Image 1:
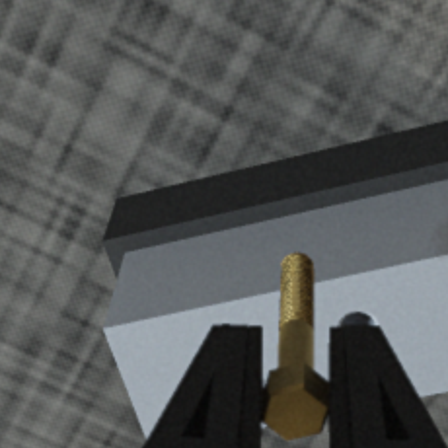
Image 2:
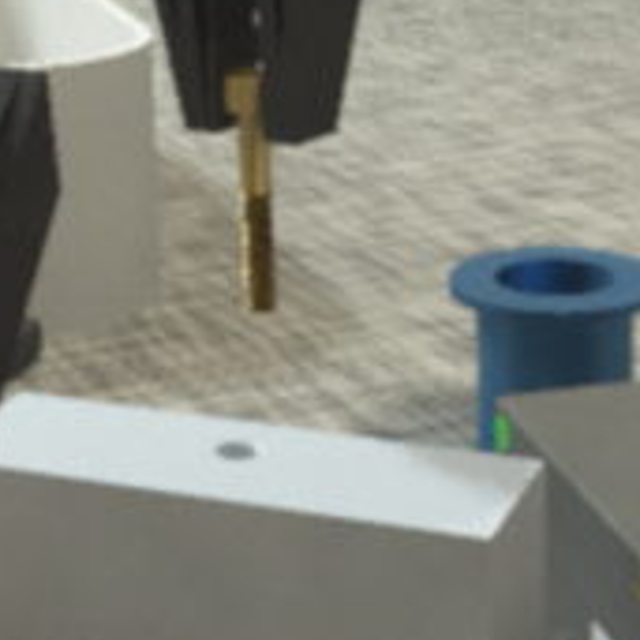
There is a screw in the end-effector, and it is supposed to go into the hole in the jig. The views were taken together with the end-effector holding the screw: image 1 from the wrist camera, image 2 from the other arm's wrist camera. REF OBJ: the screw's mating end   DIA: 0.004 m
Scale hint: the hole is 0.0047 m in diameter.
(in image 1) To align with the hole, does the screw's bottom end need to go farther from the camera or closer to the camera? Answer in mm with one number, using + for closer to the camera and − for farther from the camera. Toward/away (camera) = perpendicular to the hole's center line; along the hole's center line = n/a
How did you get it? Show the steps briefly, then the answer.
Image 1: tip at (297, 266), hole at (358, 328)
Image 2: tip at (261, 309), hole at (238, 450)
Let g be the gap along the axis, d the offset away from image 1's camera, and s the offset to the right in image 1
s ≈ -7.2 mm
In image 1 it looks -8.0 mm out along the axis: 0.52 g + 0.85 d + 0.04 s = -8.0
In image 2 it looks 16.7 mm out along the axis: 0.92 g - 0.31 d - 0.22 s = 16.7
Solving: g = 11.1 mm, d = -15.9 mm
=> -15.9
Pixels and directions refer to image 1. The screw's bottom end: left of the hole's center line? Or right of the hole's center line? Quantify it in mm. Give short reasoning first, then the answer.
Tip at (297, 266), hole at (358, 328)
Gap along the axis ≈ 11.0 mm
Pushed straight in, it lands at (297, 225)
Its miss has a component of 55.6 px left
Scale that way ≈ 7.71 px/mm
Offset = 55.6 / 7.71 = 7.2 mm
=> Left, 7.2 mm
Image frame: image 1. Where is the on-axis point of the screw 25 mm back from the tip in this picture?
(295, 388)
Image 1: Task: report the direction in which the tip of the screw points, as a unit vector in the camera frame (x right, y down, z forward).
[0.05, -0.54, 0.84]
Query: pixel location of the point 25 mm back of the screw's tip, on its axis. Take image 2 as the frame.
(252, 110)
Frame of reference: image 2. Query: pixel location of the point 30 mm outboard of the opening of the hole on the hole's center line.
(230, 197)
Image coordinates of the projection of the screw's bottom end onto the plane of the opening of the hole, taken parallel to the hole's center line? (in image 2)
(264, 395)
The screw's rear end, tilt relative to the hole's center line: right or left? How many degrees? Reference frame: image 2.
Left, 1°
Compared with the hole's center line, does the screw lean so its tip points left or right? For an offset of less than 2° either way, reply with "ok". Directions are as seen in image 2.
ok
